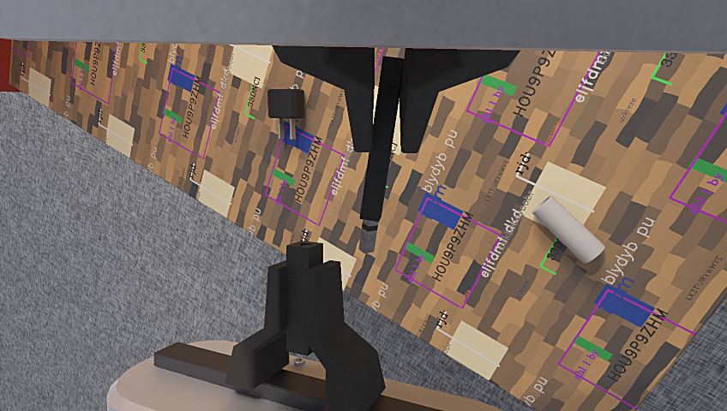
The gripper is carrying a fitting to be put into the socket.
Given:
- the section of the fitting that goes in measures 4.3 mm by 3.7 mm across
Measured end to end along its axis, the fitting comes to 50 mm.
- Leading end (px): (365, 251)
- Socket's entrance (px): (305, 244)
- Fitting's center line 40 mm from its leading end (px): (388, 99)
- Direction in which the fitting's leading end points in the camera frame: [-0.14, 0.98, 0.15]
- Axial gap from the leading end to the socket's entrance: 4.0 mm
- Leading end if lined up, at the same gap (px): (305, 232)
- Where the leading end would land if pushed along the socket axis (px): (365, 266)
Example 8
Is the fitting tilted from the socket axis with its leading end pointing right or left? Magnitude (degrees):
Left, 7°
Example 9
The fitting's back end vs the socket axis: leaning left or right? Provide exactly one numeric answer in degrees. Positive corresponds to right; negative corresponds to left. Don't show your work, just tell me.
7
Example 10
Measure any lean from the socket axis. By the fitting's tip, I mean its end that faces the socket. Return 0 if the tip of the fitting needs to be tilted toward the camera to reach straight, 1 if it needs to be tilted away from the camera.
0
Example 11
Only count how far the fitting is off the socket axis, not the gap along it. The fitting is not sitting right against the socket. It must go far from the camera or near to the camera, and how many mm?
Far from the camera, by 30.0 mm.
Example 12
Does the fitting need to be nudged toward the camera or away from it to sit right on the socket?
Away from it
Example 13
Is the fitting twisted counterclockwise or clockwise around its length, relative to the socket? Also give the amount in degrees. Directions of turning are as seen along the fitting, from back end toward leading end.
Hard to tell from this view: somewhere between 0° and 30° counterclockwise. A closer look or another angle would help.
